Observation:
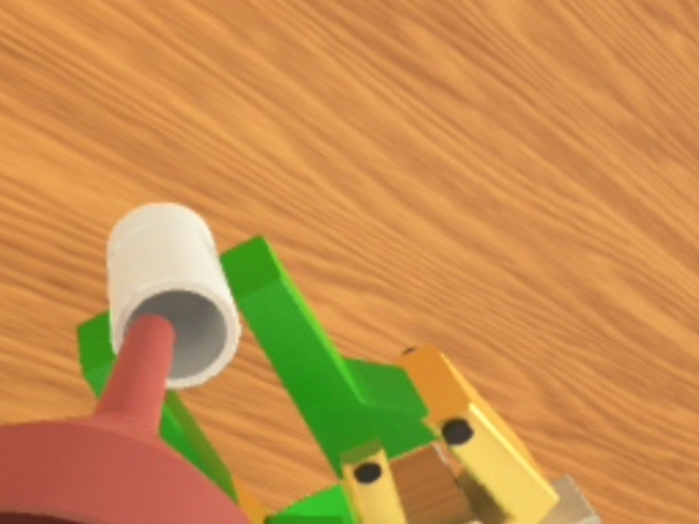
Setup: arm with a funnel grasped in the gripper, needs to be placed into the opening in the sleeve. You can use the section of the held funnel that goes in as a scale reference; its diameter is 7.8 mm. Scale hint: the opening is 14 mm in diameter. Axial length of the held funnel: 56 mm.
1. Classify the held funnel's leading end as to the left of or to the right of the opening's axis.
Left
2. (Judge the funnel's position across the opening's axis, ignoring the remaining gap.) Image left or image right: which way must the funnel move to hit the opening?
Image right
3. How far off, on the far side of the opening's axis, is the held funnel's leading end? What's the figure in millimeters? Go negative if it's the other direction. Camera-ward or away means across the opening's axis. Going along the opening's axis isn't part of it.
-1.4
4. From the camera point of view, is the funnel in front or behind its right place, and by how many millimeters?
In front, 1.4 mm
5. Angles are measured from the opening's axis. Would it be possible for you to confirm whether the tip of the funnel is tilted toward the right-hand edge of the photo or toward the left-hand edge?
It is tilted toward the right-hand edge.
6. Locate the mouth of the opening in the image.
[175, 335]
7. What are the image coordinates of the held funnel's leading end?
[150, 333]
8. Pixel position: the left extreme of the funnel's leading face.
[128, 334]
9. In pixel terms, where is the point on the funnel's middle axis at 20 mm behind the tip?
[125, 421]
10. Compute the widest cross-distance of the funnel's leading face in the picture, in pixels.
47
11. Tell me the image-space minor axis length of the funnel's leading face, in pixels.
40
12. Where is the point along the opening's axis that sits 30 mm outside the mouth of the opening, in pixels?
[202, 479]
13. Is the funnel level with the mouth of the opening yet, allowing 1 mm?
Yes
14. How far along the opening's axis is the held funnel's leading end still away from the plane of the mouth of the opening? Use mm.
0.8 mm
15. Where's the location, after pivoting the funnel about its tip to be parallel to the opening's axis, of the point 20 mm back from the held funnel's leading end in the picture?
[163, 421]
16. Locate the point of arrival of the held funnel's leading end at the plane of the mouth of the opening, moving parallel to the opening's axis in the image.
[150, 330]
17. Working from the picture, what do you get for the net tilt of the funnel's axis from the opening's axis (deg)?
12.4
